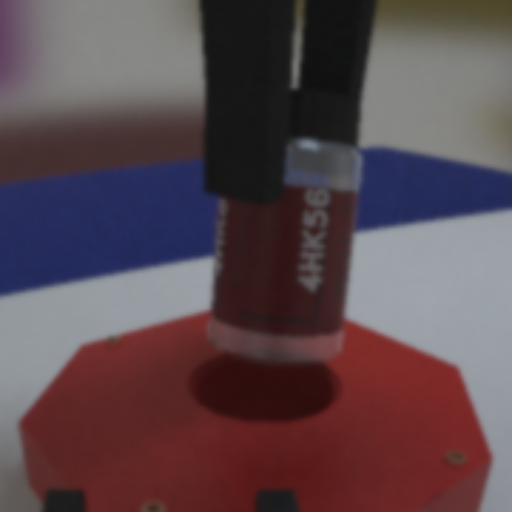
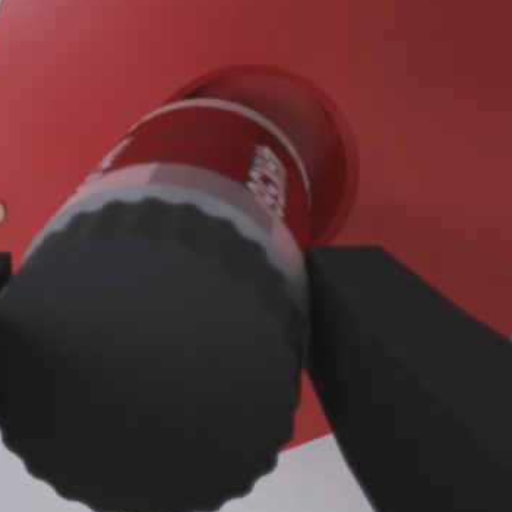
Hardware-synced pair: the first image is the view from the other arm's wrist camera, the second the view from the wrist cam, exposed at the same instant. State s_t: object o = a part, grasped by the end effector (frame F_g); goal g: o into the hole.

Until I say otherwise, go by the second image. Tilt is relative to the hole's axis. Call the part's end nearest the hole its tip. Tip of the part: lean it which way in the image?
Left
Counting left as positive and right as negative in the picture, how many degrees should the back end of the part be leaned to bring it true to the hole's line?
-10°
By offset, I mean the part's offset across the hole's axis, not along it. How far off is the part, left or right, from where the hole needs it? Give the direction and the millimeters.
8.0 mm left
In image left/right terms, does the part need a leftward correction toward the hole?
No
